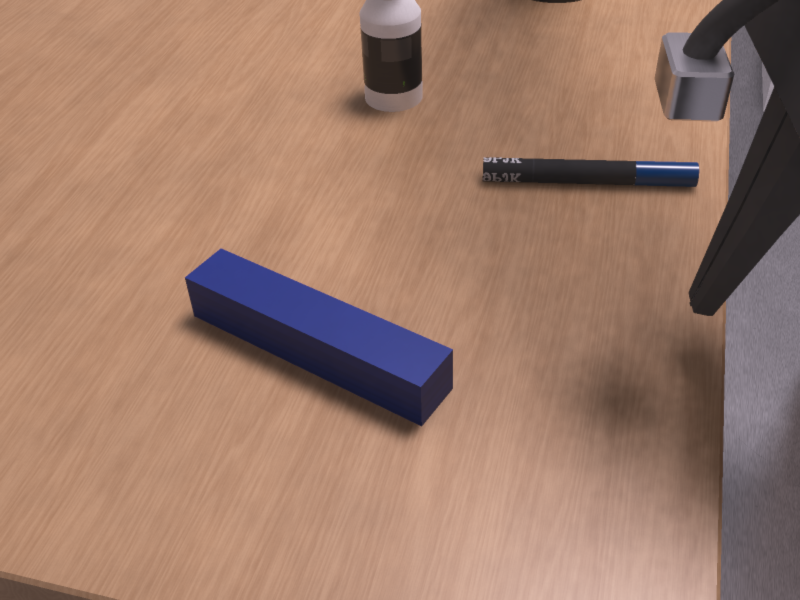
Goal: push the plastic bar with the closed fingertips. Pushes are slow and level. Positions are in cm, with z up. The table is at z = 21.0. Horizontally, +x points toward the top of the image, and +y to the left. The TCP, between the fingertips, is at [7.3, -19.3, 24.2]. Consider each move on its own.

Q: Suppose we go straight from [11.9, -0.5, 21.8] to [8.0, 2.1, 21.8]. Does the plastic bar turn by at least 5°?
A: Yes

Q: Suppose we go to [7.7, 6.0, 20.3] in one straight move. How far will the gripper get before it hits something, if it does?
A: About 15.7 cm

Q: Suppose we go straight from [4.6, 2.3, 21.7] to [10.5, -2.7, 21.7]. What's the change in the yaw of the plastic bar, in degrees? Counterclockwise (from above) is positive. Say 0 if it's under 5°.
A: 45

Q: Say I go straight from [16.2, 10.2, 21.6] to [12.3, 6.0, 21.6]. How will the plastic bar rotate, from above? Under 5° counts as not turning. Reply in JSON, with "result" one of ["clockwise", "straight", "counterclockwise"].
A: {"result": "straight"}

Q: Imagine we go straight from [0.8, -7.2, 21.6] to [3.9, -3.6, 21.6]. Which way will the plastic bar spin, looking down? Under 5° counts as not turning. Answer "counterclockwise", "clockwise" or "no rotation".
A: no rotation

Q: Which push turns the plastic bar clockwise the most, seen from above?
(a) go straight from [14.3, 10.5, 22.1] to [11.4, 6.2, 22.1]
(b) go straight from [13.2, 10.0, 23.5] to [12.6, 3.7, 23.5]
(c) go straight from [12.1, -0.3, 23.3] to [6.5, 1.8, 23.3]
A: (b)

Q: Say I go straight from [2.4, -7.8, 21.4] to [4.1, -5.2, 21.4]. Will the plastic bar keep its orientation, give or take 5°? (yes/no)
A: yes

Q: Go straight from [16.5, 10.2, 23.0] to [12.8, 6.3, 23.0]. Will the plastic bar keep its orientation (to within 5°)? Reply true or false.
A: true

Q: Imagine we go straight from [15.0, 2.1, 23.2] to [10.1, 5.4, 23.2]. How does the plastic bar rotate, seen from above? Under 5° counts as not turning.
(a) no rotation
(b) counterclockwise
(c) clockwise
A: b

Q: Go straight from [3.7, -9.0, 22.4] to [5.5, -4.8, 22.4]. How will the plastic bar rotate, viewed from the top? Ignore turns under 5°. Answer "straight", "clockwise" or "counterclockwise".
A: straight

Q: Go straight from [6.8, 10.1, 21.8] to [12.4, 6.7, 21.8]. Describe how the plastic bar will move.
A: It slides, and turns clockwise by about 20° (seen from above).
